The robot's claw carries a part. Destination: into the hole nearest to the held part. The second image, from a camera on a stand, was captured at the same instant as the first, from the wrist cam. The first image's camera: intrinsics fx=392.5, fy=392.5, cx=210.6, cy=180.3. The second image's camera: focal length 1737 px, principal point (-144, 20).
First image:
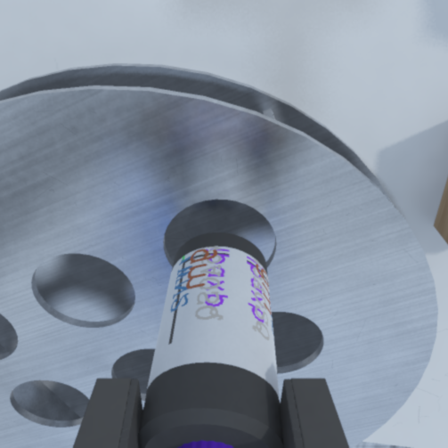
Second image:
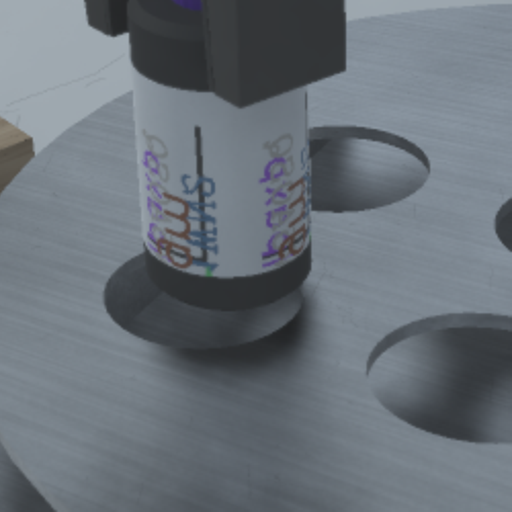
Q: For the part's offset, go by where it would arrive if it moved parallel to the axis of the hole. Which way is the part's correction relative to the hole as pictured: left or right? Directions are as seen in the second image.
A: Left
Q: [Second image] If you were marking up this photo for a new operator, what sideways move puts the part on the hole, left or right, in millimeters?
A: Left, 5.2 mm
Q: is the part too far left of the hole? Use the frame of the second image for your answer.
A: no
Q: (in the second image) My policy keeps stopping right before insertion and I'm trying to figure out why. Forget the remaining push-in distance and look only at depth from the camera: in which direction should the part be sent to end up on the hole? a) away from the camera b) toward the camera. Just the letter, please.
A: b
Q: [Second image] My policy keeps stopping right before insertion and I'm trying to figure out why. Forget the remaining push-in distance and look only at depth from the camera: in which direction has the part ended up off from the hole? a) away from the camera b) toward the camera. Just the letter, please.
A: a
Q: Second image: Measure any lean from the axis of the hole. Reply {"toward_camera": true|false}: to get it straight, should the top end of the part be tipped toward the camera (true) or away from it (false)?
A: {"toward_camera": false}
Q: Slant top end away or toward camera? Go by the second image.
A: away
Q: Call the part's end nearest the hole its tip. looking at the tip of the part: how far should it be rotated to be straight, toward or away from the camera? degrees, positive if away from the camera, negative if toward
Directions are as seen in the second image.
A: -1.6°
